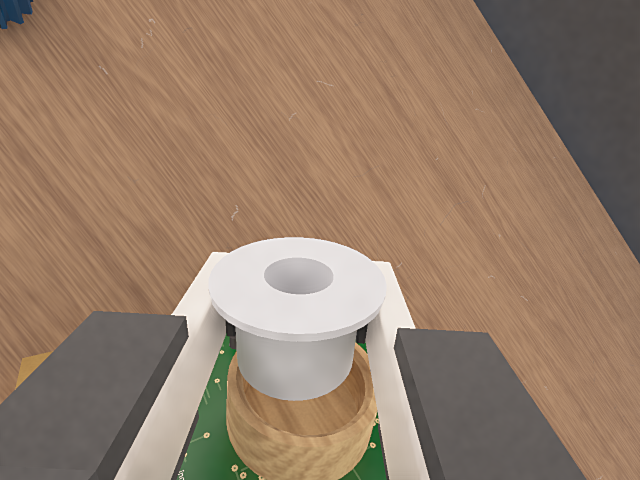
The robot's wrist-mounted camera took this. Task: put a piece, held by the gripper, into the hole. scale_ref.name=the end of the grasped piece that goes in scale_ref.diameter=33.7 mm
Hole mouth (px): (305, 372)
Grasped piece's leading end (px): (295, 350)
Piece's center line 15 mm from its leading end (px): (297, 309)
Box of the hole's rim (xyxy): [243, 331, 366, 429]
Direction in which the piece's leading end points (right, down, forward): [-0.06, 0.91, 0.41]
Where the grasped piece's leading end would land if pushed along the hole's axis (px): (293, 370)
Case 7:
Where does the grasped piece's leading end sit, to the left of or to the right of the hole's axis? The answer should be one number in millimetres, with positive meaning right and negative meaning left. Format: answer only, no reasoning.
-3.8
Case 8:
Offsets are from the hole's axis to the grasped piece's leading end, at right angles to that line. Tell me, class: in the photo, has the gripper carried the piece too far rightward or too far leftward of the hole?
It has carried it too far leftward.
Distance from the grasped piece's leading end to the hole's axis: 3.8 mm
